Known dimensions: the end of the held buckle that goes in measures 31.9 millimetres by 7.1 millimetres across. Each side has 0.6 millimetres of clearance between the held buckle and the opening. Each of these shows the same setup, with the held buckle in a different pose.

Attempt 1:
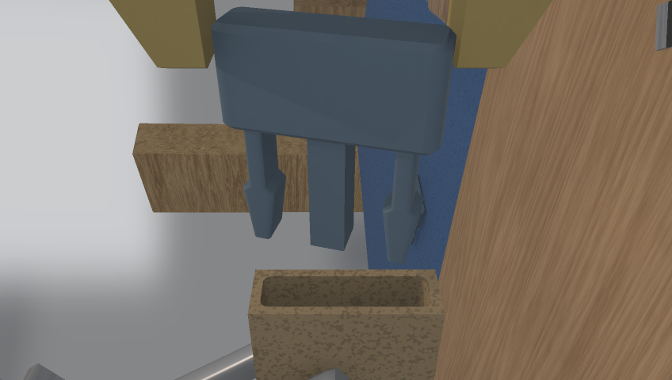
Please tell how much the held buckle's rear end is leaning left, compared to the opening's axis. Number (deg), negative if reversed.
0
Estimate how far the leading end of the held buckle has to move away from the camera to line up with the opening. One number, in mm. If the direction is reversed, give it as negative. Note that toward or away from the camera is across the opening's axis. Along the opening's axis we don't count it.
-2.3
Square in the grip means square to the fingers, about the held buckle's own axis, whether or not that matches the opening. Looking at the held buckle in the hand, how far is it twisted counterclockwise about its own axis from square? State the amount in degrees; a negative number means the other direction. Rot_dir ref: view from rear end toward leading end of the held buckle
-16

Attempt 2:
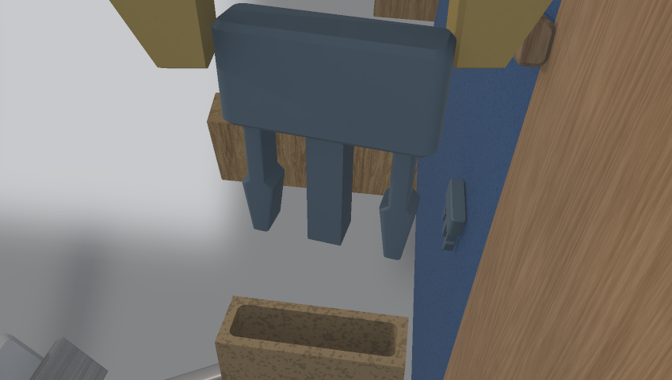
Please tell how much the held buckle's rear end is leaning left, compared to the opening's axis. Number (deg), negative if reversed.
-1
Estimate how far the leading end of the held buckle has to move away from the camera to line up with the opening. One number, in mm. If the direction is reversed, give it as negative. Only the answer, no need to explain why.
-8.0
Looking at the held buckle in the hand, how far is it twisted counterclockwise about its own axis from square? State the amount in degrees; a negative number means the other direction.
-17

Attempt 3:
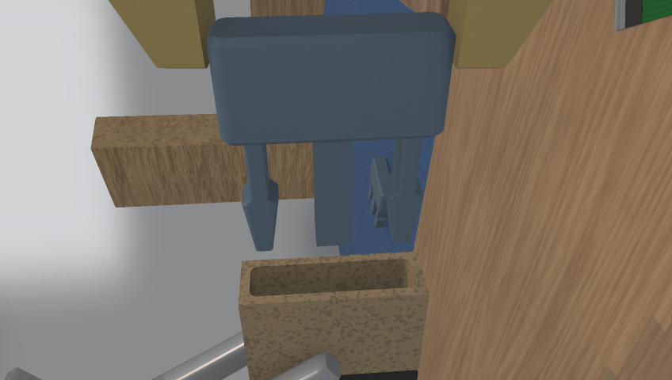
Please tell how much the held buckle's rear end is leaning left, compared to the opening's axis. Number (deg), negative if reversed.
0
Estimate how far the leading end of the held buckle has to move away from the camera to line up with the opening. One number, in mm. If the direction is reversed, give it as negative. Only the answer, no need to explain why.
0.1
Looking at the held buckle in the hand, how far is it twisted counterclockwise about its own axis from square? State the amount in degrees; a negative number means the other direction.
4

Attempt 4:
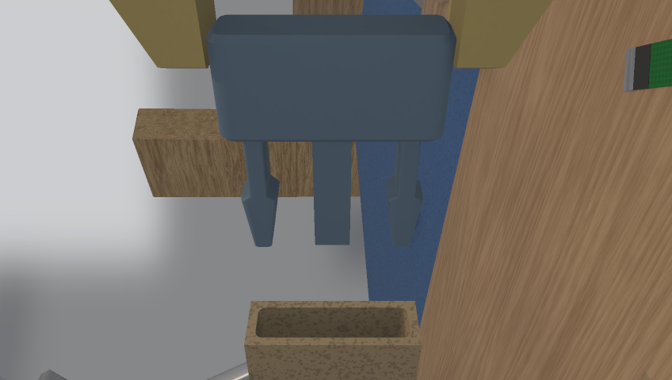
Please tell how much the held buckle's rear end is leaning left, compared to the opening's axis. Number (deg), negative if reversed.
0
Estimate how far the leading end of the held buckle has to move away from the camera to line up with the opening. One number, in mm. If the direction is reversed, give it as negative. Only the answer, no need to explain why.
0.0
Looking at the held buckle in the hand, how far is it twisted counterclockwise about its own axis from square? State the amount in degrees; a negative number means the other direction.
0

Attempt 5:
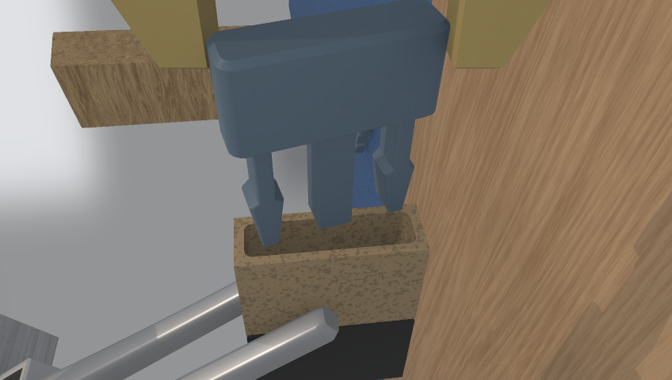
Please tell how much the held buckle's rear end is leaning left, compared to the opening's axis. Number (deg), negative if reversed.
0
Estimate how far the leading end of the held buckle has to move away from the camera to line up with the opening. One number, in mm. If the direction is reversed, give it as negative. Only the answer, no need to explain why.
-3.6
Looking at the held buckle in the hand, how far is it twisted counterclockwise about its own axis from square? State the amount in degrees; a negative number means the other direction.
21
